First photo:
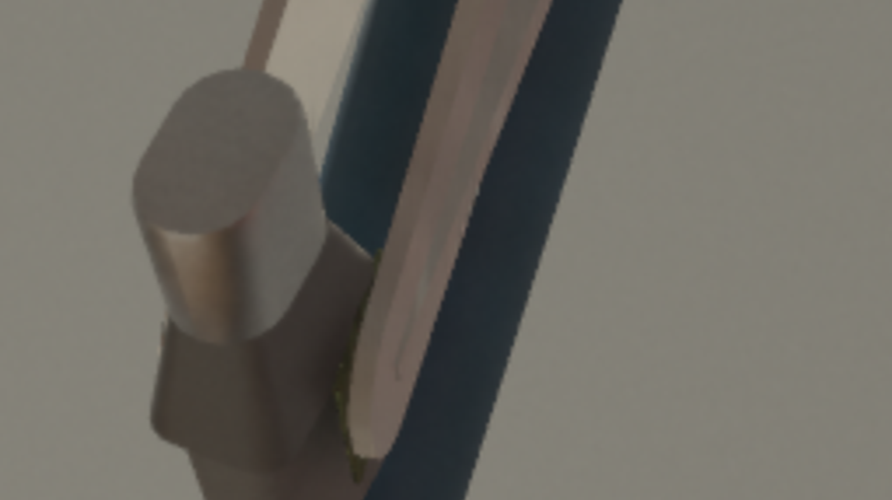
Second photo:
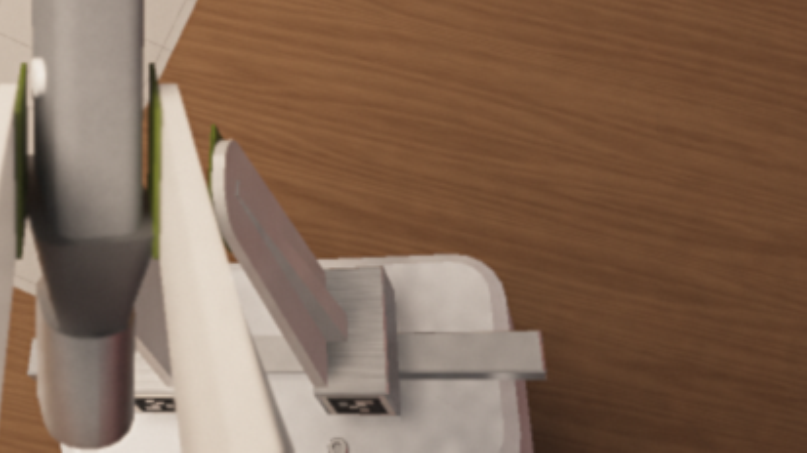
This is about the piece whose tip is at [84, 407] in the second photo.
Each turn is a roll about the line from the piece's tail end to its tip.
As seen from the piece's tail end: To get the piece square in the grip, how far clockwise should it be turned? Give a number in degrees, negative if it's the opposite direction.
+11
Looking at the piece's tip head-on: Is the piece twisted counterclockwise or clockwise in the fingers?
Clockwise
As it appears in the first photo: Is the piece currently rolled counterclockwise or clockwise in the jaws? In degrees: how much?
Clockwise, 11°
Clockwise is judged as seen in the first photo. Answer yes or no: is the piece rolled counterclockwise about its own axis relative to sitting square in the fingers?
No
